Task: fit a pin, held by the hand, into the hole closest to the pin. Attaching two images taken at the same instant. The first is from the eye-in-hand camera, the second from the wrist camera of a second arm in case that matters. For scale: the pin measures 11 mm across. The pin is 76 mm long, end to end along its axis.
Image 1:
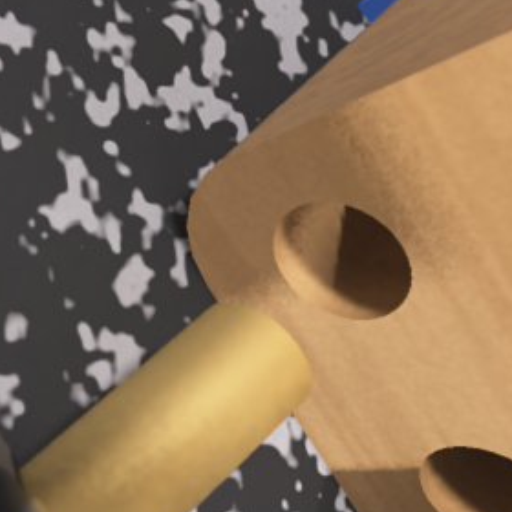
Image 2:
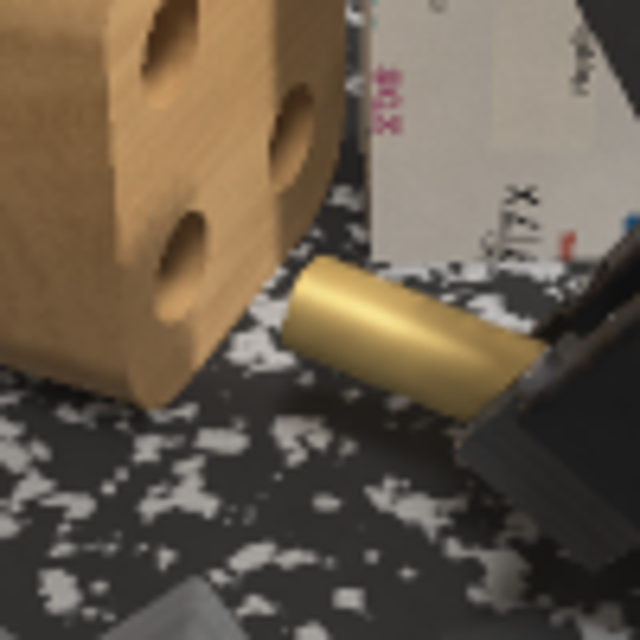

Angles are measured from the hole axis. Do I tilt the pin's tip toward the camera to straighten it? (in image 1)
No.

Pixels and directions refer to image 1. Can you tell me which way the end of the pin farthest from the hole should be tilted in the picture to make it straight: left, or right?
Right
